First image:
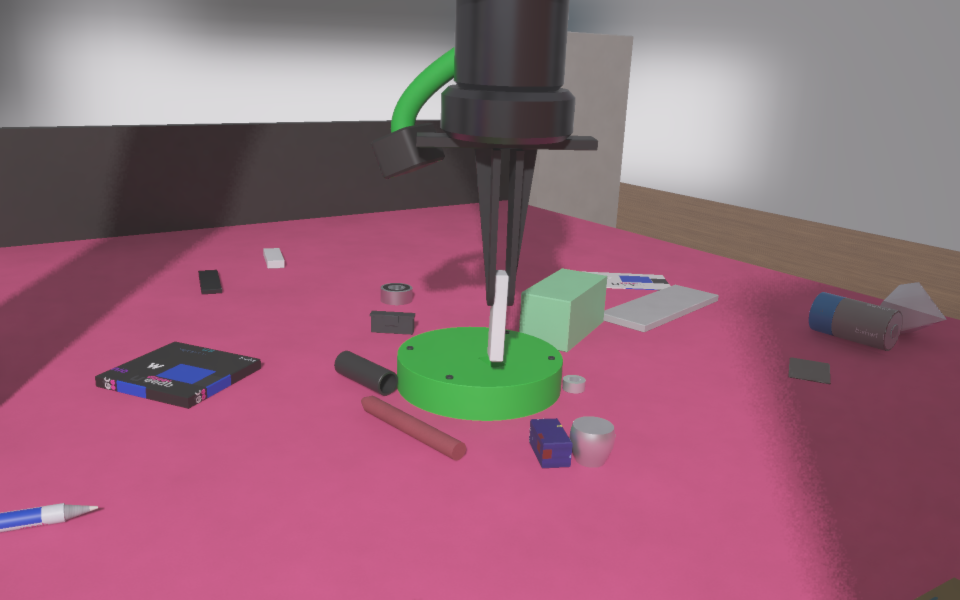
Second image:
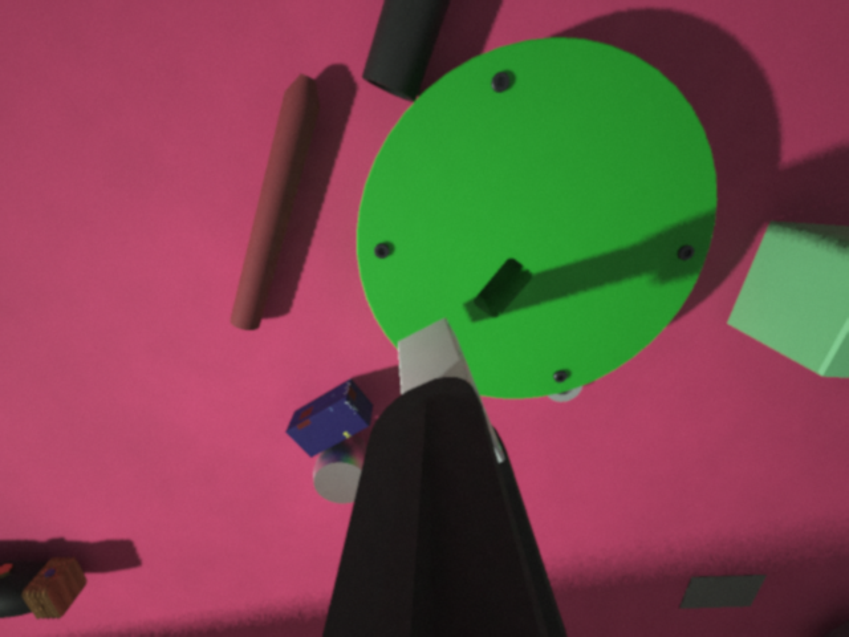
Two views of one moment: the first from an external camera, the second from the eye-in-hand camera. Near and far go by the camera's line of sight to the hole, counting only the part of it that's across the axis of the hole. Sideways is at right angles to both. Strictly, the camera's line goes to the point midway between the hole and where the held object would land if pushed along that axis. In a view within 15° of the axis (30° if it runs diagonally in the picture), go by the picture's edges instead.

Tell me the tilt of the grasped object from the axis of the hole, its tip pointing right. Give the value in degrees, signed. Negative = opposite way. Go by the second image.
-3
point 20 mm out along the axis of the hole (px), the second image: (518, 312)

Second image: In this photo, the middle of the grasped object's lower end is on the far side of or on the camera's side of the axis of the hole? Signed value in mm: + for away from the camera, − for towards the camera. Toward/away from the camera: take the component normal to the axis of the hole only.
2.0

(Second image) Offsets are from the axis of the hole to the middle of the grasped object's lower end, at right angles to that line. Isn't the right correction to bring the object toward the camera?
Yes
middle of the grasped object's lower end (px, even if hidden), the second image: (427, 339)
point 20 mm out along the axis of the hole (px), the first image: (493, 332)
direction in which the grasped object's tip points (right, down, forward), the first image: [-0.06, 0.97, 0.23]
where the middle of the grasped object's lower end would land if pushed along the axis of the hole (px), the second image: (425, 321)
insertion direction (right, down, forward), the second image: [-0.02, -0.41, 0.91]
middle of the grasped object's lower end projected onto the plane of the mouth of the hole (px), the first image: (493, 377)
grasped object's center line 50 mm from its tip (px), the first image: (500, 277)

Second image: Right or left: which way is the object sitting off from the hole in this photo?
left

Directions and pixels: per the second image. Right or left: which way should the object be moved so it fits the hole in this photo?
right
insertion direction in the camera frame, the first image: [-0.04, 0.96, 0.29]
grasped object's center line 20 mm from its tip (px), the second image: (435, 373)

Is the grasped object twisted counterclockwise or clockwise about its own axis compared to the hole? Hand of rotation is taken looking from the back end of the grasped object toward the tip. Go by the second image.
clockwise

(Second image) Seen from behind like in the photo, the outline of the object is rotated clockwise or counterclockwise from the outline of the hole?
clockwise
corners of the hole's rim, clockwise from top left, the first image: (477, 357), (491, 355), (507, 365), (492, 367)
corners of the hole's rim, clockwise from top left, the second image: (510, 255), (535, 274), (495, 320), (470, 302)
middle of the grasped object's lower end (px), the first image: (494, 357)
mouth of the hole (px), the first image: (492, 361)
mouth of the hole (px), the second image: (502, 288)
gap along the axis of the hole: 13.4 mm
